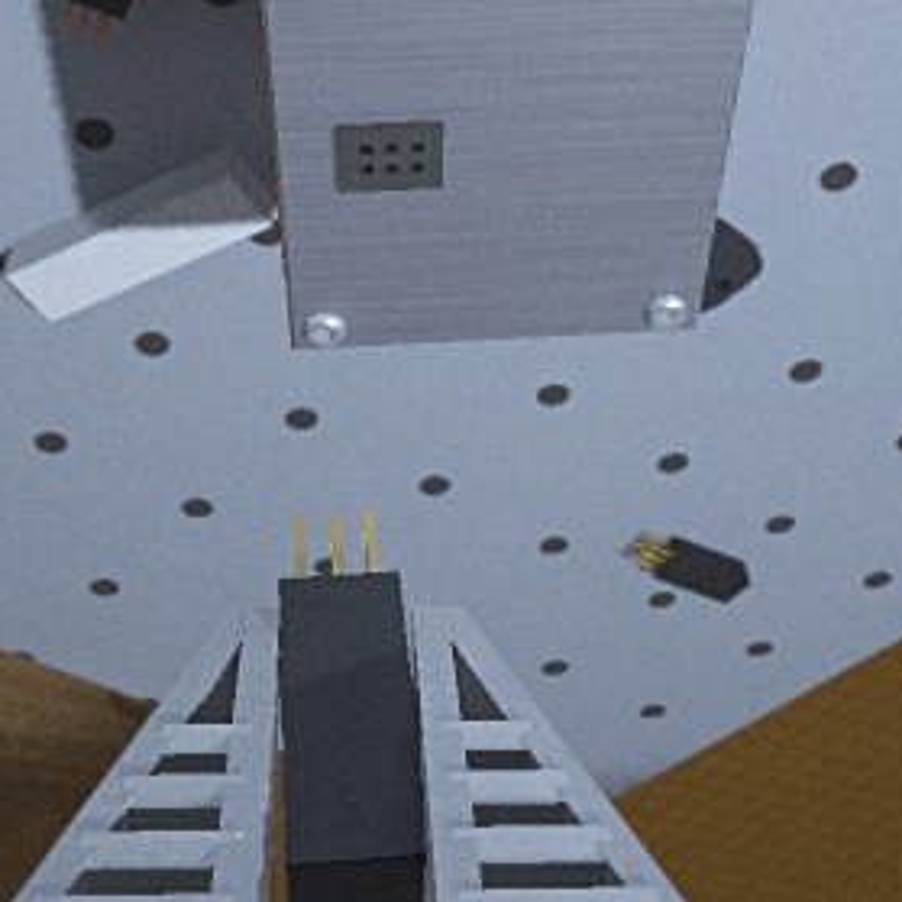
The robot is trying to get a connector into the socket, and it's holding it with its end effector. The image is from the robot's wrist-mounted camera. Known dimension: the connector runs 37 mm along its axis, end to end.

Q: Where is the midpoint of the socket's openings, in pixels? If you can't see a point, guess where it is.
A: [390, 160]

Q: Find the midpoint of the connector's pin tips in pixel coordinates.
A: [334, 527]

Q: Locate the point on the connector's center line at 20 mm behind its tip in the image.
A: [346, 700]

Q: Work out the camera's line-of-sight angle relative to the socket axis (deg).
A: 39

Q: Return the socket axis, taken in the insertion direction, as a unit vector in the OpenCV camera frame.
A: [-0.05, -0.62, 0.78]

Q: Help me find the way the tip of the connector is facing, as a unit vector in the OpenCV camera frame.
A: [-0.08, -0.55, 0.83]

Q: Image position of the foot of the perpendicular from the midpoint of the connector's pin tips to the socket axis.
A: [423, 528]

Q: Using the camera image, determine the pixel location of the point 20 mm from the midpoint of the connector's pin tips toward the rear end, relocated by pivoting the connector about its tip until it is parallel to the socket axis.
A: [339, 711]

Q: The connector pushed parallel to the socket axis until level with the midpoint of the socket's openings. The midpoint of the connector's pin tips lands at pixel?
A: [324, 157]

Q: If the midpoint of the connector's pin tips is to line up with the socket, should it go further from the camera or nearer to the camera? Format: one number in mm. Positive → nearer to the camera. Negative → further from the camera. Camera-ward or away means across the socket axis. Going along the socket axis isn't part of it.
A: -1.2

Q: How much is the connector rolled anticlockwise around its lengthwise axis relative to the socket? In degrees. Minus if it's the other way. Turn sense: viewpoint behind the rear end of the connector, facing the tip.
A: -2

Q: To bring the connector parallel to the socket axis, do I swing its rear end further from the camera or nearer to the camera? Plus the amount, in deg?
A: 5 degrees further

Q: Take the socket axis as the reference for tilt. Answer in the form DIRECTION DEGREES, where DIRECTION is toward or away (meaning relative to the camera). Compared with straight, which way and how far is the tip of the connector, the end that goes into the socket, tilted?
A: away 5

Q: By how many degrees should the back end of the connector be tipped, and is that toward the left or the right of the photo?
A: 2°, toward the left.

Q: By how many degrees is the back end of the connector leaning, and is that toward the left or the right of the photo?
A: 2°, toward the right.
